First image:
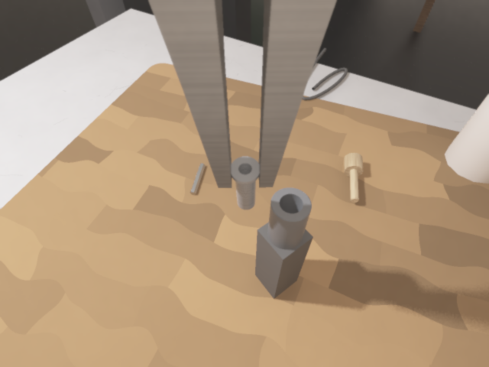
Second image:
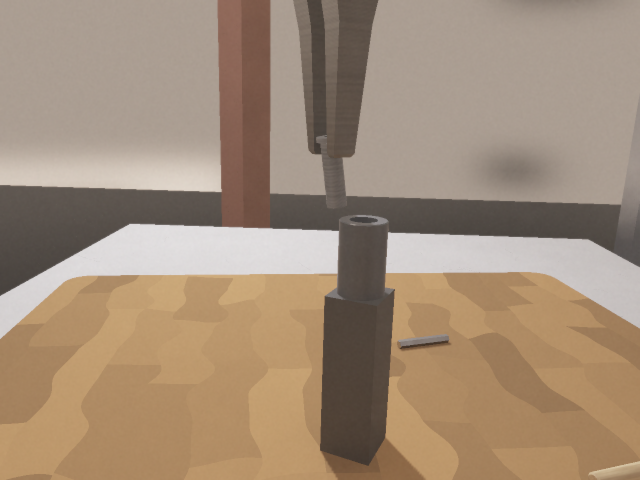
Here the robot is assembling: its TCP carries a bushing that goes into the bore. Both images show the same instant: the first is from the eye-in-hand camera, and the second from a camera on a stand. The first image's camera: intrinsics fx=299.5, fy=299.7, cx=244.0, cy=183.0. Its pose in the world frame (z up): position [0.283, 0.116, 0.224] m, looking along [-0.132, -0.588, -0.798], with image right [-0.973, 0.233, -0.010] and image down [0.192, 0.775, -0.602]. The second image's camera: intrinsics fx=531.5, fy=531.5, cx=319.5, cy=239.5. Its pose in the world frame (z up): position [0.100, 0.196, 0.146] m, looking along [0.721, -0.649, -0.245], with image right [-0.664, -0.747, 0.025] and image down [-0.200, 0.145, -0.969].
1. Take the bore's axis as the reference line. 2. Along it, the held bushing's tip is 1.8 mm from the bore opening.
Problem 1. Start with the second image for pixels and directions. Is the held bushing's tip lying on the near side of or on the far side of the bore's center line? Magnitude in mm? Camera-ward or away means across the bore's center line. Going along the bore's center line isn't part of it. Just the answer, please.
19 mm to the far side

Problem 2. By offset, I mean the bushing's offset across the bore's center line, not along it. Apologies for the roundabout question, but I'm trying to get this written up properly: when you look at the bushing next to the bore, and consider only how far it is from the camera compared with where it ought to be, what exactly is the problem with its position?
It's too far from the camera

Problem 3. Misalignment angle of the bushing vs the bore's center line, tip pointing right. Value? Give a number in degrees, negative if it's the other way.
7

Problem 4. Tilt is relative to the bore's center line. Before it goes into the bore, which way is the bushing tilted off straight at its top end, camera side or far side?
Camera side

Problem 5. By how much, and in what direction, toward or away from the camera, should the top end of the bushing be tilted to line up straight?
4° away from the camera

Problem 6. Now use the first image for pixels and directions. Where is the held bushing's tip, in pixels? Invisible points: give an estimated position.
[246, 201]

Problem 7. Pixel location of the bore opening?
[291, 203]

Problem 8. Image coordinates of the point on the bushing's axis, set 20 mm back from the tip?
[245, 181]

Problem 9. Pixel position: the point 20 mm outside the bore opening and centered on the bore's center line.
[296, 178]

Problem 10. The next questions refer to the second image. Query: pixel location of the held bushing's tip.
[337, 206]

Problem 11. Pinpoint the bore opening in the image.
[363, 219]

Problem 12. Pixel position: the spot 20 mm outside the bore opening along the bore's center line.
[366, 169]

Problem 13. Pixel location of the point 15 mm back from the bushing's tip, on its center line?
[333, 171]

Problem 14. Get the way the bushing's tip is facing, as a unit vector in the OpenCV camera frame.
[0.11, 0.95, 0.30]

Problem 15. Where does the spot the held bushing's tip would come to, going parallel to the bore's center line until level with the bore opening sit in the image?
[336, 210]

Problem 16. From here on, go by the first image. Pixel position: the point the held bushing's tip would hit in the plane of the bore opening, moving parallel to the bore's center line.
[246, 203]
